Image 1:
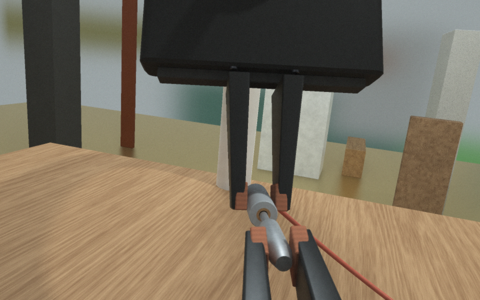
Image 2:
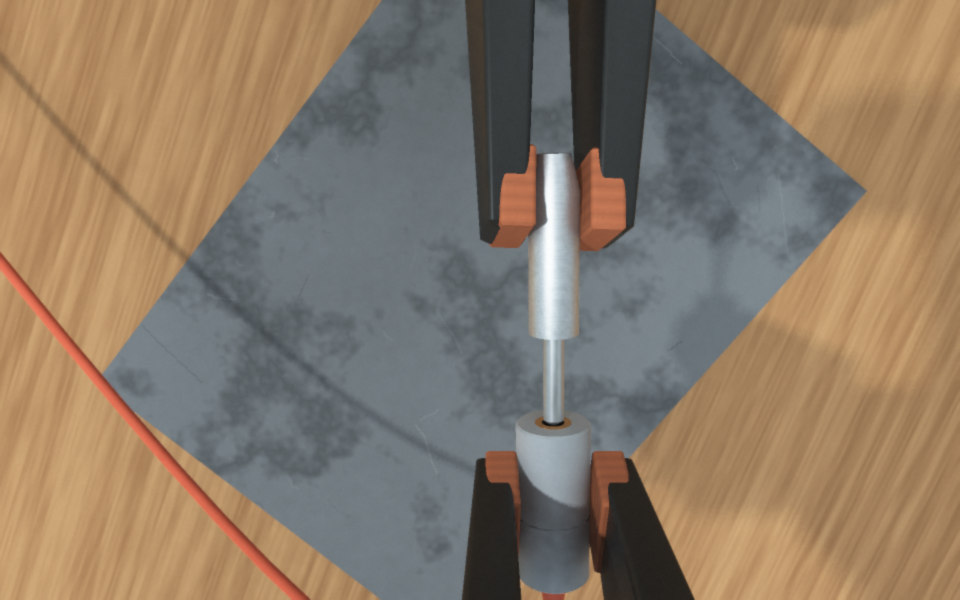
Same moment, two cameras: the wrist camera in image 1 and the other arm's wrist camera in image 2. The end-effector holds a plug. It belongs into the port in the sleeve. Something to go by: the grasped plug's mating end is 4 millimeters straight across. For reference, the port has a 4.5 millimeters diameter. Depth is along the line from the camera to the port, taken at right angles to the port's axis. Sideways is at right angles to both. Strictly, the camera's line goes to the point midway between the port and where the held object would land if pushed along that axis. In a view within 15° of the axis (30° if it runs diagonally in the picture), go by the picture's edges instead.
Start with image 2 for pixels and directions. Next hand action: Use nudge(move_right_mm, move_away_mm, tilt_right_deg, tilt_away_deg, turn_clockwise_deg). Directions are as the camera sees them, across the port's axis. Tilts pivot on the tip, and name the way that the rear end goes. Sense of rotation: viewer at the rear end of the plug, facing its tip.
nudge(-0.1, 0.0, 0, 0, 0)

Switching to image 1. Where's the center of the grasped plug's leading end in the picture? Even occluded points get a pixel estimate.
(263, 215)

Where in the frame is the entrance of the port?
(263, 214)

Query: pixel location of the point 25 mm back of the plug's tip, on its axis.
(271, 234)

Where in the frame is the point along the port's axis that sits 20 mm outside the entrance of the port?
(270, 230)

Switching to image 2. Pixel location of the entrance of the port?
(553, 422)

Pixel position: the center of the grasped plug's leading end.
(553, 421)

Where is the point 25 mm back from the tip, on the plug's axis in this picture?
(553, 297)

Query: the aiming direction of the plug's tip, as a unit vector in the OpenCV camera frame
[0.02, 0.97, 0.22]

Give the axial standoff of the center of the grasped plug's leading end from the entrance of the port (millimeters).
0

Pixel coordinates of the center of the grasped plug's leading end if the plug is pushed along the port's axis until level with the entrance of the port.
(553, 422)

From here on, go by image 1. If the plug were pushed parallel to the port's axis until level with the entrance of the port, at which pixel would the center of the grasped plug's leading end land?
(263, 214)
